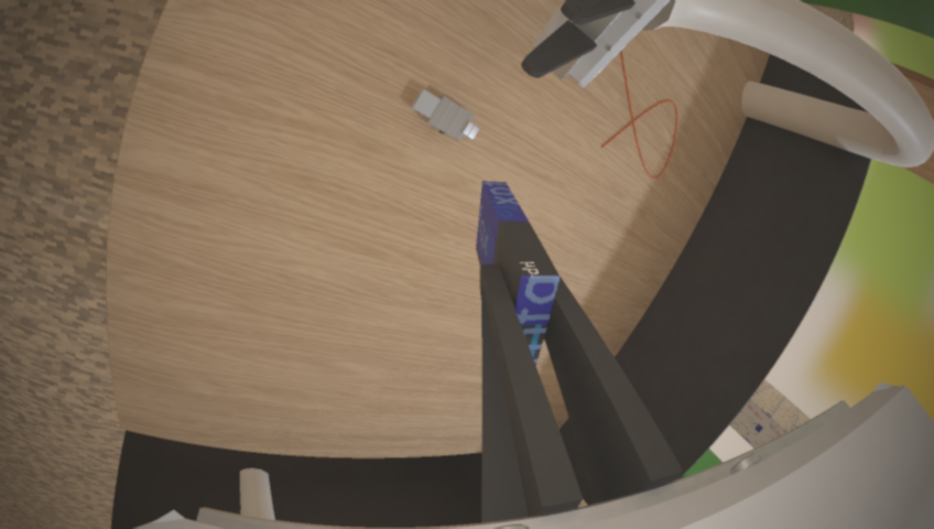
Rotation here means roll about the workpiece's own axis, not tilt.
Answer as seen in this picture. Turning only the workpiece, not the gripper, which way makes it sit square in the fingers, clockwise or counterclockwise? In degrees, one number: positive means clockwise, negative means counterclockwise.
-5
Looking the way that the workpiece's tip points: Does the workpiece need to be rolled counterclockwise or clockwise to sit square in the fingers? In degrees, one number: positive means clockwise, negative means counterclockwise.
-5
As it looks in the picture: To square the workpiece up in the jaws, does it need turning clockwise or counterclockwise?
Counterclockwise
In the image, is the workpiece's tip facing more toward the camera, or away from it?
Away
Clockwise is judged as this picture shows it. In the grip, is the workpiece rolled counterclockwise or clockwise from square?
Clockwise
